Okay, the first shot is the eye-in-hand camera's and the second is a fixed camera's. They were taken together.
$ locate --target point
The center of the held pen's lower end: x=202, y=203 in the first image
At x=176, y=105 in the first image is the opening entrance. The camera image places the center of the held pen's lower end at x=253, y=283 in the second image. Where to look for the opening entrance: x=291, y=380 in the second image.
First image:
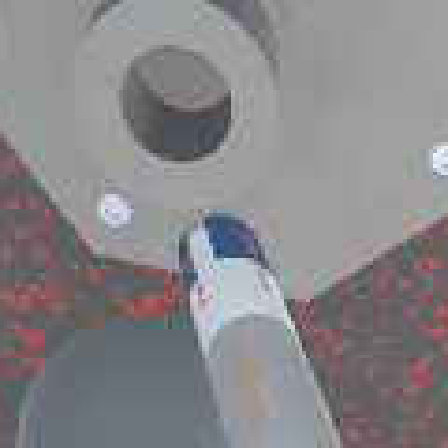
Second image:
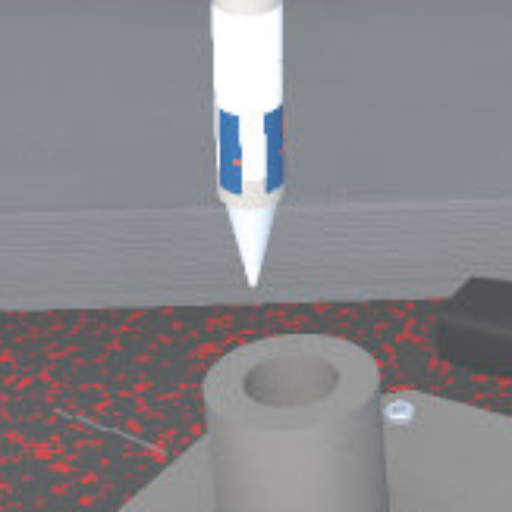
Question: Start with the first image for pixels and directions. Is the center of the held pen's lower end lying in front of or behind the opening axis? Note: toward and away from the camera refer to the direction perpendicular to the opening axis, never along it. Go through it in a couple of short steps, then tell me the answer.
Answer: The first image: leading end at x=202, y=203, opening at x=176, y=105
The second image: leading end at x=253, y=283, opening at x=291, y=380
Let g be the gap along the axis, d the offset away from the first image's camera, and s the offset to the right in the first image
s ≈ 4.7 mm
In the first image it looks 9.2 mm out along the axis: 0.26 g + 0.96 d - 0.04 s = 9.2
In the second image it looks 13.7 mm out along the axis: 0.84 g - 0.07 d - 0.54 s = 13.7
Solving: g = 19.7 mm, d = 4.4 mm
Answer: behind
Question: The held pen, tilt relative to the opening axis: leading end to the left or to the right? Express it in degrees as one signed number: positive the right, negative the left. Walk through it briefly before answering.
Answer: Leading end at x=202, y=203
50 mm back along its center line: x=261, y=379
If it were straight, that would be at x=180, y=390
The difference has a component of 78.8 px to the right
At about 11.6 px/mm, that's 78.8 / 11.6 = 6.8 mm
Its back end leans asin(6.8 / 50) = 8° that way, so its leading end points to the left
Answer: -8
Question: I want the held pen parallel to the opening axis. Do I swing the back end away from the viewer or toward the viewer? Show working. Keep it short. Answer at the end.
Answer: Leading end at x=202, y=203
50 mm back along its center line: x=261, y=379
If it were straight, that would be at x=180, y=390
The difference has a component of 26.3 px toward the viewer
At about 10.49 px/mm, that's 26.3 / 10.49 = 2.5 mm
Its back end leans asin(2.5 / 50) = 3° that way, so its leading end points away from the viewer
Answer: away
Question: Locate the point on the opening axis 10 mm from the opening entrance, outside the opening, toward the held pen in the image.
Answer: x=171, y=128
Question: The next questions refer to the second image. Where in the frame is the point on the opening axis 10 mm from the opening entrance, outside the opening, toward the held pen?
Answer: x=285, y=321
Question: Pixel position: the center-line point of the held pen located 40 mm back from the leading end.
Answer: x=247, y=37
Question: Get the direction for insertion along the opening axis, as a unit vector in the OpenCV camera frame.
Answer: [0.03, 0.87, 0.49]
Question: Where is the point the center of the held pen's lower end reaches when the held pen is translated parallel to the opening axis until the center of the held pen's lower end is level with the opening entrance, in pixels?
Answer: x=265, y=403
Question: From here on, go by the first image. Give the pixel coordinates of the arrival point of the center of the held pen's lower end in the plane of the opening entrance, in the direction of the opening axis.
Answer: x=209, y=151
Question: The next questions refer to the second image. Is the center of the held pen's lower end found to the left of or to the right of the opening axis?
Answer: left
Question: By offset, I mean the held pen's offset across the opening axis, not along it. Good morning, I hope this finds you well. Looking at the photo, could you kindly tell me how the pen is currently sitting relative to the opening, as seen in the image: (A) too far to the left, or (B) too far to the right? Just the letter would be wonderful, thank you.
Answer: A
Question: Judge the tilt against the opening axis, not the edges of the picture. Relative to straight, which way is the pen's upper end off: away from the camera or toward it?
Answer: Its upper end is off toward the camera.
